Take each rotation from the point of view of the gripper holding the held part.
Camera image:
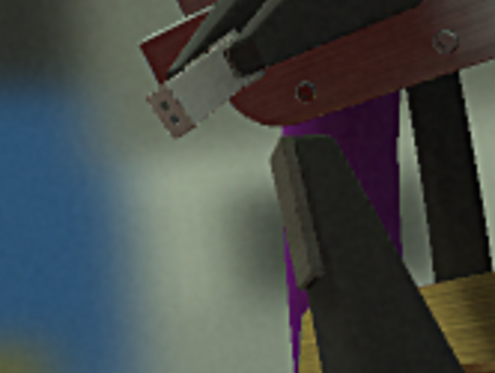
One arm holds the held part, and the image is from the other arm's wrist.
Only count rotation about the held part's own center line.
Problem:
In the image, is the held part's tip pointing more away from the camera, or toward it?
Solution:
toward

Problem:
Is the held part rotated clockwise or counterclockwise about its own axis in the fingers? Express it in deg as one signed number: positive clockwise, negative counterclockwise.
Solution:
10
